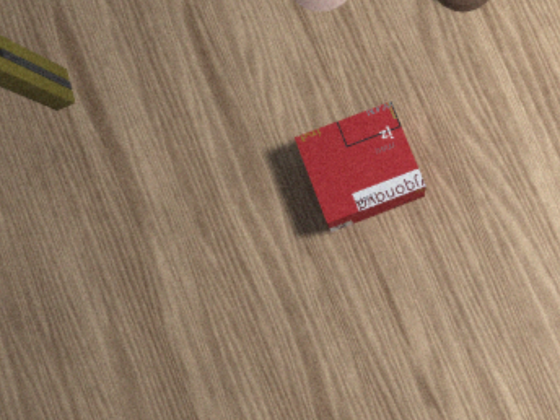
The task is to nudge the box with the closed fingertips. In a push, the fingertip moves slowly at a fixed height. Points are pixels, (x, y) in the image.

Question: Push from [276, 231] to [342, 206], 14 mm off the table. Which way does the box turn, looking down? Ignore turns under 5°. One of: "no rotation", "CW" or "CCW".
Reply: CCW
